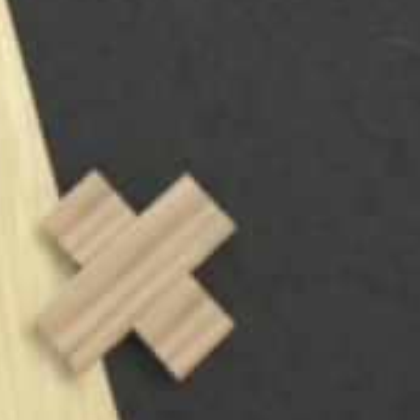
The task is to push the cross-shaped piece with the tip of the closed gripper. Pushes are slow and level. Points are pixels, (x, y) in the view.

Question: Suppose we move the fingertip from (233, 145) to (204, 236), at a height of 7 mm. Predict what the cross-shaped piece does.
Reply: It slides, and turns clockwise by about 10° (seen from above).
